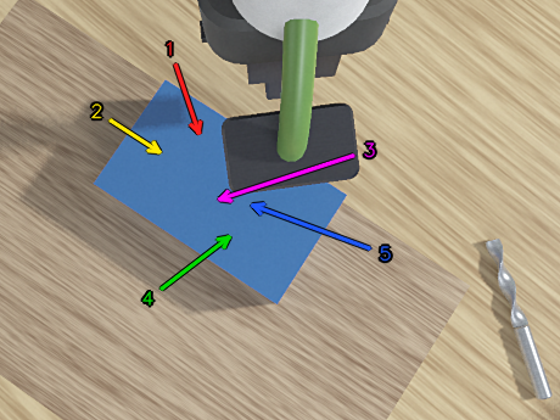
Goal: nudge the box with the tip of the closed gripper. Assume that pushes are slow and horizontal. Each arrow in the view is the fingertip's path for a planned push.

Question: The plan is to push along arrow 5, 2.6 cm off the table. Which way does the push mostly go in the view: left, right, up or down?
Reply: left

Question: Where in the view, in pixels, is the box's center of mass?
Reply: [222, 194]

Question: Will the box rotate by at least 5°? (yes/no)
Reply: no
